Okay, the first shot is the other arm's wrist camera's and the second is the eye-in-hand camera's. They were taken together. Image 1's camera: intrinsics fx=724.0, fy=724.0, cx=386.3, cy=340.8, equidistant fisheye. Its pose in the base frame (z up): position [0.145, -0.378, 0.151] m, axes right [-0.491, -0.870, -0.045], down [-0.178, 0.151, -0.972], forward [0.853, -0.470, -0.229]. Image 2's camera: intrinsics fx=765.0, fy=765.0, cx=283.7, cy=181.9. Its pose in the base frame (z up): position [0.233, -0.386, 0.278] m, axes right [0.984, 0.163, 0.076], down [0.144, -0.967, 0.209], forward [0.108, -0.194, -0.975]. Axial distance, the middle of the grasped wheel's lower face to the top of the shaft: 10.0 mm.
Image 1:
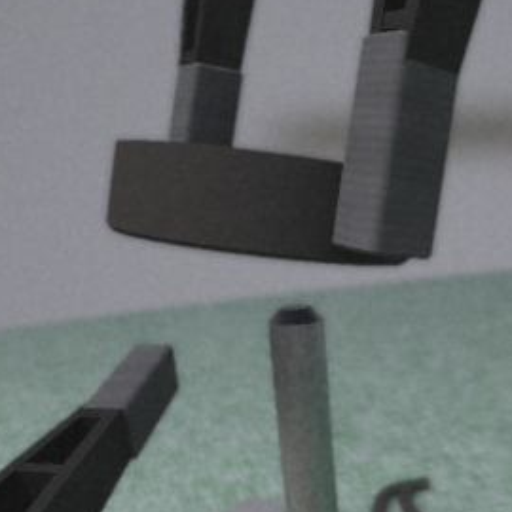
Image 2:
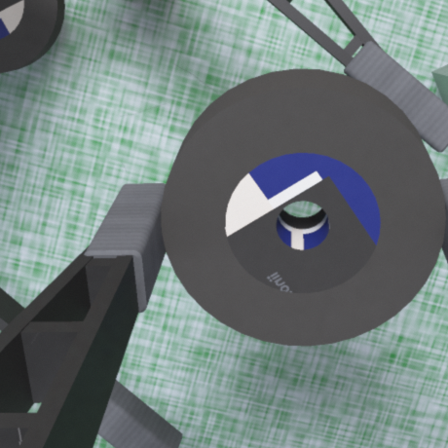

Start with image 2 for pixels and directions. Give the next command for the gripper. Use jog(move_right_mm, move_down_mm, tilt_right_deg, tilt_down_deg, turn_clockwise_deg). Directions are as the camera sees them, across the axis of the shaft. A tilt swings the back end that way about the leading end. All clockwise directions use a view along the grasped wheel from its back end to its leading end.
jog(-6.2, 2.3, 5, -10, 0)
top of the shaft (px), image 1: (295, 307)
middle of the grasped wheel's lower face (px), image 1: (257, 242)
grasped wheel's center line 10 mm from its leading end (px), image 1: (266, 178)
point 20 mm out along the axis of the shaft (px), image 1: (286, 175)
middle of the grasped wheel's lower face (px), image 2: (302, 195)
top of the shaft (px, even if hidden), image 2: (265, 195)
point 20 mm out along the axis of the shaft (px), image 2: (272, 222)
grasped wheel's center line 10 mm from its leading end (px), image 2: (302, 217)
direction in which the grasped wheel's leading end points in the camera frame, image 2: [0.02, -0.37, 0.93]
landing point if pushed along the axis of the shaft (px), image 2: (297, 183)
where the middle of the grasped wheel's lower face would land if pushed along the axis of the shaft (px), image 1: (262, 304)
